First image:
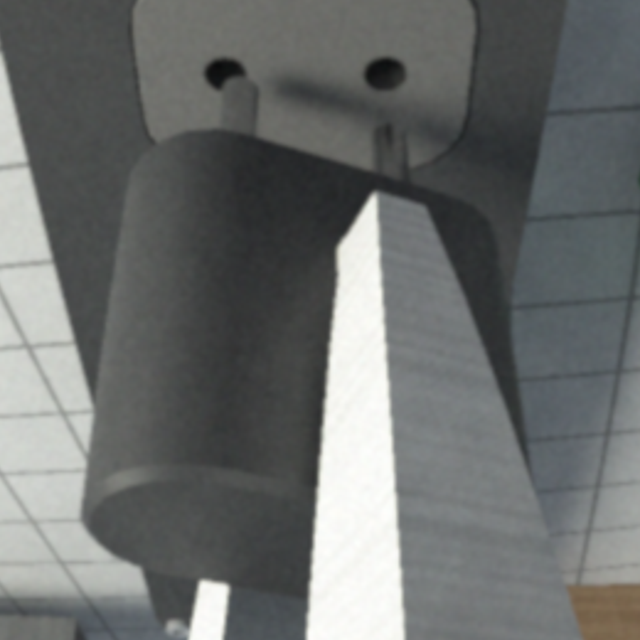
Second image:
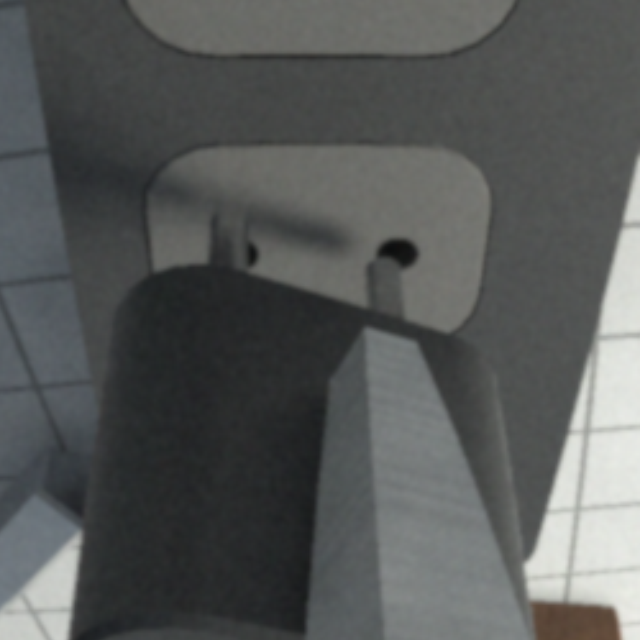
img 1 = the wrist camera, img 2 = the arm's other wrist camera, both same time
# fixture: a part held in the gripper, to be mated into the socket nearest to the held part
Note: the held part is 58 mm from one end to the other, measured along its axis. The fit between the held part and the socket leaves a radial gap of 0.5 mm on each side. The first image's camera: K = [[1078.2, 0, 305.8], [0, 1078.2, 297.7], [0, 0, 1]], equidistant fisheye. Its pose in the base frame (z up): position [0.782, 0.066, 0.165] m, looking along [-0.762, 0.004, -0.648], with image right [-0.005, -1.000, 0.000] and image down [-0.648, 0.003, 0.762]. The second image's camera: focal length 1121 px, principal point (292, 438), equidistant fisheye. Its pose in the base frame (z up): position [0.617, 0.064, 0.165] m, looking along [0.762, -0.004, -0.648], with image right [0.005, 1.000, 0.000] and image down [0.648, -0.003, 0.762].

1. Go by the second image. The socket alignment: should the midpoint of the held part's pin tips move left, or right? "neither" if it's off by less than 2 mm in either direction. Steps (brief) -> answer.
Tip at (307, 245), socket at (317, 254)
Gap along the axis ≈ 2.7 mm
Pushed straight in, it lands at (307, 230)
Its miss has a component of 9.9 px left
Scale that way ≈ 8.51 px/mm
Offset = 9.9 / 8.51 = 1.2 mm
Final answer: neither

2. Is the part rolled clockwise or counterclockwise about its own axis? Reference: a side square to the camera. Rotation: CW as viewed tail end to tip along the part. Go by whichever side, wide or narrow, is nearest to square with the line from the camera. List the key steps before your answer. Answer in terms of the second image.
Across its tip, its midline runs from (211, 216) to (398, 274)
Square to the camera, that would run from (206, 247) to (408, 244)
So it's rolled about 23° clockwise
Final answer: Clockwise

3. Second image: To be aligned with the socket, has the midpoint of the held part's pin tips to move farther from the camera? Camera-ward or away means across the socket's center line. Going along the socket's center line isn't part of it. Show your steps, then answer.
The second image: tip at (307, 245), socket at (317, 254)
The first image: tip at (315, 111), socket at (305, 74)
Let g be the gap along the axis, d the offset away from the second image's camera, and s the offset to the right in the second image
s ≈ -1.2 mm
In the second image it looks -1.0 mm out along the axis: 0.65 g + 0.76 d + 0.01 s = -1.0
In the first image it looks 4.5 mm out along the axis: 0.61 g - 0.79 d + 0.02 s = 4.5
Solving: g = 2.7 mm, d = -3.6 mm
Final answer: Yes

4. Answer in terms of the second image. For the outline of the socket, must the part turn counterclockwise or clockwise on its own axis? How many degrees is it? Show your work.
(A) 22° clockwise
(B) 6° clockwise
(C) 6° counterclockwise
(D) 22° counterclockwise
Across its tip, its midline runs from (211, 216) to (398, 274)
Matched to the socket, that would run from (206, 246) to (408, 245)
So it's rolled about 22° clockwise
Final answer: D
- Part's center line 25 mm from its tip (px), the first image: (317, 267)
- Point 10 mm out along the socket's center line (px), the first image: (305, 128)
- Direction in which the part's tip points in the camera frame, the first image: [0.00, -0.76, 0.65]
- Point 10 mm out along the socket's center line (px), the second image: (318, 311)
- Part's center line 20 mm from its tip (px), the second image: (309, 371)
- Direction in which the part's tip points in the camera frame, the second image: [0.00, -0.76, 0.65]
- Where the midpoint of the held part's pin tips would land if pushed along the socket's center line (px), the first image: (315, 97)
